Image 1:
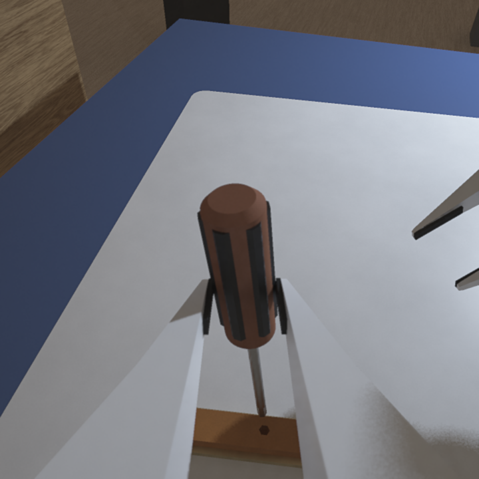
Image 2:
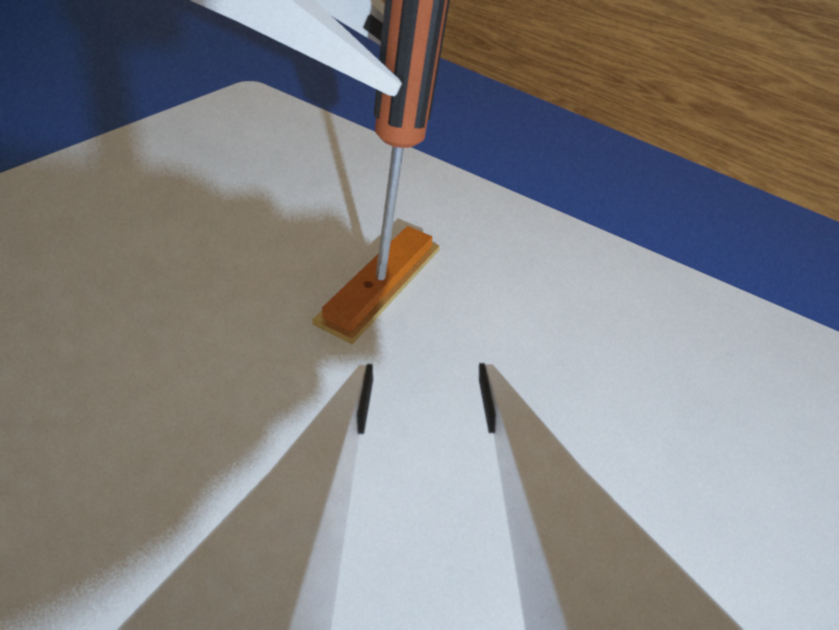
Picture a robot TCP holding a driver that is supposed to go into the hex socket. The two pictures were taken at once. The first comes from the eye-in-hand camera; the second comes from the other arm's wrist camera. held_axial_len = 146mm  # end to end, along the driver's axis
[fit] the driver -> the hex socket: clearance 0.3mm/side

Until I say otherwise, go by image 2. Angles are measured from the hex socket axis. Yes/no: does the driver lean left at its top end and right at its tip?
no

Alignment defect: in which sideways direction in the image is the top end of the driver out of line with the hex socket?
Right

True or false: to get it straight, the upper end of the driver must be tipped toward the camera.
True

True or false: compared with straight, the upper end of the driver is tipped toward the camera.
False

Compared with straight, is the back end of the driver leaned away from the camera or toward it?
Away from the camera

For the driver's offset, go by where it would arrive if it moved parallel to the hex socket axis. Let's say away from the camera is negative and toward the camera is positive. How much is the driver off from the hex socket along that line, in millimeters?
+1.6 mm

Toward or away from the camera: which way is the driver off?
Toward the camera

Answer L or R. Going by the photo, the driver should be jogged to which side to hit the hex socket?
L

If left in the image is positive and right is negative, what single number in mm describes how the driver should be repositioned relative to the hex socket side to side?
+6.2 mm

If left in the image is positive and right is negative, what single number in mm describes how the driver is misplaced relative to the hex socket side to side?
-6.2 mm
